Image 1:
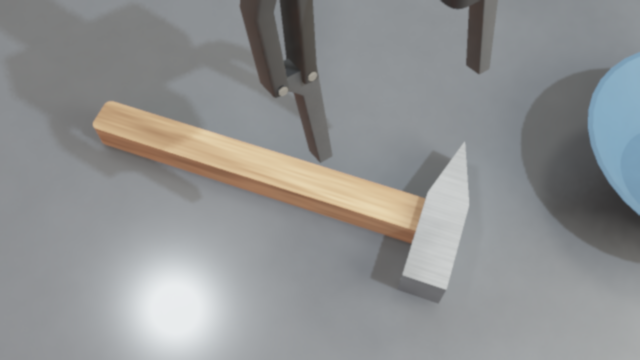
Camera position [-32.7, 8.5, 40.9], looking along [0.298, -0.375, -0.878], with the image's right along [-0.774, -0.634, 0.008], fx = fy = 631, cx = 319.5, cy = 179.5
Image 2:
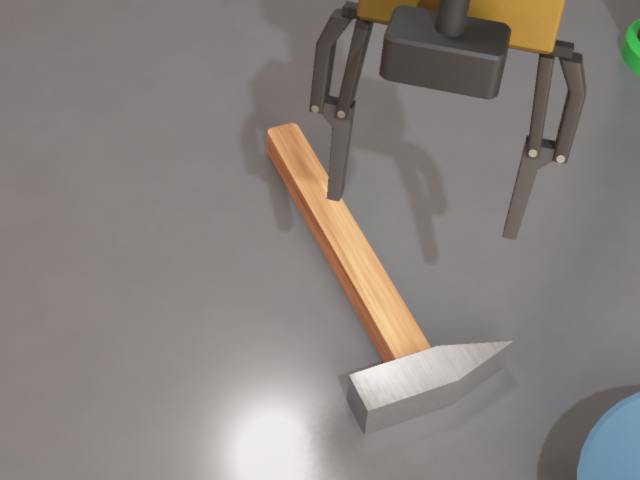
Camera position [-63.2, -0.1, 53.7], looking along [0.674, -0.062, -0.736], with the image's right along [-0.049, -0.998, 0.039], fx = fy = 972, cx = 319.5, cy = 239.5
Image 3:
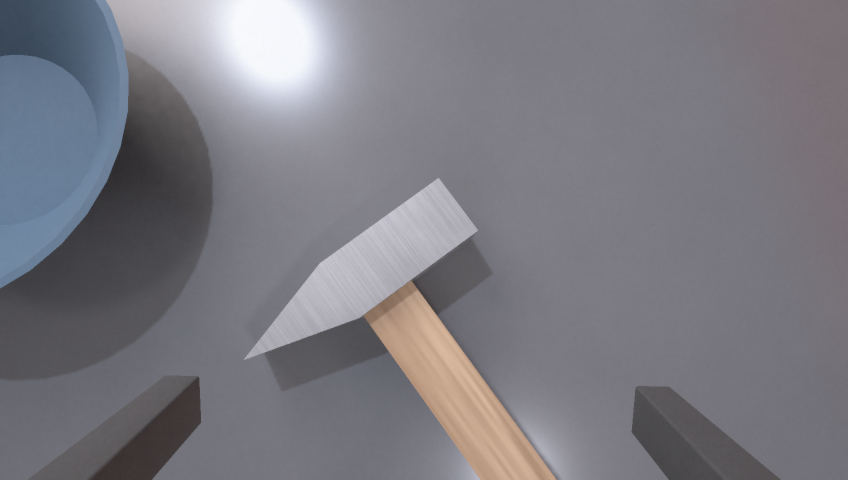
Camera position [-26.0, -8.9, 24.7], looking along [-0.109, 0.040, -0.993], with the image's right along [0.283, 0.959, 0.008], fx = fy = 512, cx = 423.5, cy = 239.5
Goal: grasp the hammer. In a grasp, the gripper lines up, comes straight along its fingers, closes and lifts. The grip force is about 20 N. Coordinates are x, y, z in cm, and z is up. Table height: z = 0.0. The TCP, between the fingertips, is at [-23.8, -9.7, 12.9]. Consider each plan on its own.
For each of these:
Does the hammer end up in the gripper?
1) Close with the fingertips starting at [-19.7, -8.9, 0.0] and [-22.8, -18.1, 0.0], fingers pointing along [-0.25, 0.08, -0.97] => No.
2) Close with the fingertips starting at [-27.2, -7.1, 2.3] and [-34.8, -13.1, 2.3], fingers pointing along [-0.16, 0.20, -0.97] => Yes.
